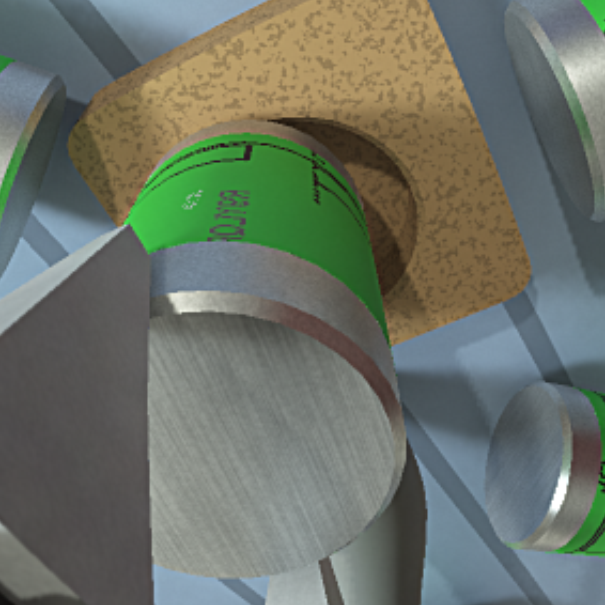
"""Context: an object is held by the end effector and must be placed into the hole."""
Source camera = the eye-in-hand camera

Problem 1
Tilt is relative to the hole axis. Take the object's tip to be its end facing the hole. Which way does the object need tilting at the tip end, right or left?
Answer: Left
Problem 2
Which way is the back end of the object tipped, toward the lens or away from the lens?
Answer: Toward the lens
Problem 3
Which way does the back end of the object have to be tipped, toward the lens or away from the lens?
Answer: Away from the lens
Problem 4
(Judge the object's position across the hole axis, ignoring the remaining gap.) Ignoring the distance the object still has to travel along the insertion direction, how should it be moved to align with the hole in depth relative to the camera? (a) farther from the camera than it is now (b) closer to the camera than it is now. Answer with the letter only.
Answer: a
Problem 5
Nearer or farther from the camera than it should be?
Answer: nearer
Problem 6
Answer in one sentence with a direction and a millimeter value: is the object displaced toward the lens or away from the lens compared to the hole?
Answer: It is displaced 6 mm toward the lens.
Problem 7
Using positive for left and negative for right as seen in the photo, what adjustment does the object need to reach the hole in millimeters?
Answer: -13 mm
